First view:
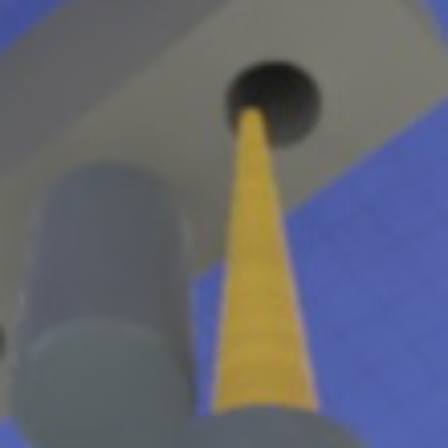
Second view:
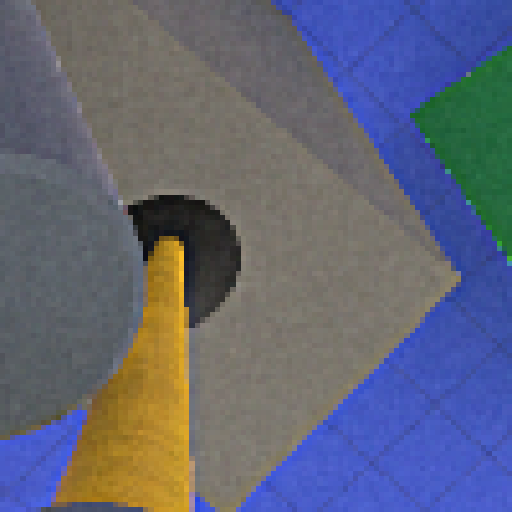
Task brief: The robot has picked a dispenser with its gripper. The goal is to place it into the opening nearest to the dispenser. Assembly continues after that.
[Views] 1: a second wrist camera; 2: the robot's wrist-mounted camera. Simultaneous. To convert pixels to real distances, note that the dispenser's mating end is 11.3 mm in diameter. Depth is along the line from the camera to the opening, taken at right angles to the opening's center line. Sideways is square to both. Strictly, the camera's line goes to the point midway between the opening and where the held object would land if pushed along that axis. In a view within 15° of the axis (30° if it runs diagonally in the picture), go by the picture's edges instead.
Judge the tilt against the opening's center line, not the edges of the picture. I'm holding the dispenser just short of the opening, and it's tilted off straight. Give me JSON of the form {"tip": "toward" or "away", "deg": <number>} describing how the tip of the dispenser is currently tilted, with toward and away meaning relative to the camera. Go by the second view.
{"tip": "away", "deg": 7}
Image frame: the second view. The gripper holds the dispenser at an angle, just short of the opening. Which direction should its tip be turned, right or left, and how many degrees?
Left, 15 degrees
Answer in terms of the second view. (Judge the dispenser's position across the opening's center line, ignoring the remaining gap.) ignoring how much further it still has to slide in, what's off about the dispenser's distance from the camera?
it's too close
